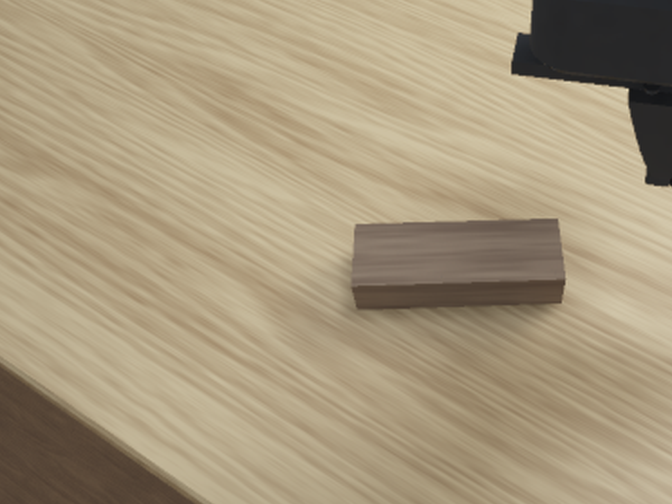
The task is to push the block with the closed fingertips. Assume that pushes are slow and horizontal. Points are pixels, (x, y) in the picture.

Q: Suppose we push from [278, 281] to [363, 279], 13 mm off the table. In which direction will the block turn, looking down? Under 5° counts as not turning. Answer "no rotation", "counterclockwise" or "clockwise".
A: no rotation
